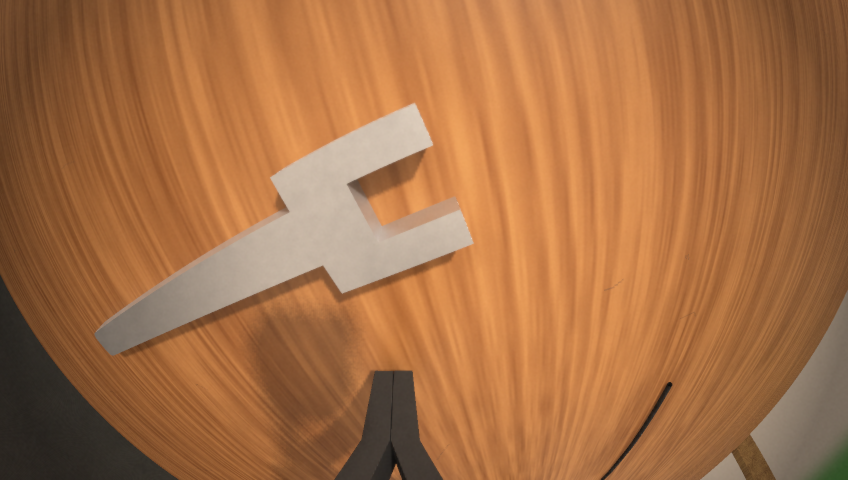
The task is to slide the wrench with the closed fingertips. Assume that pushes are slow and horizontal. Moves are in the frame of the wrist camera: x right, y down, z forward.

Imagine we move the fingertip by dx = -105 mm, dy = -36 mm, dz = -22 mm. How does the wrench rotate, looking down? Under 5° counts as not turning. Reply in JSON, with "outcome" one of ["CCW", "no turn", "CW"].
{"outcome": "CW"}

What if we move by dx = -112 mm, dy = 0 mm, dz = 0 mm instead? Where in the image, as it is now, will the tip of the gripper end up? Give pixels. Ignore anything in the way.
(169, 355)

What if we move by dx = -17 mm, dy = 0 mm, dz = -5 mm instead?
(350, 391)
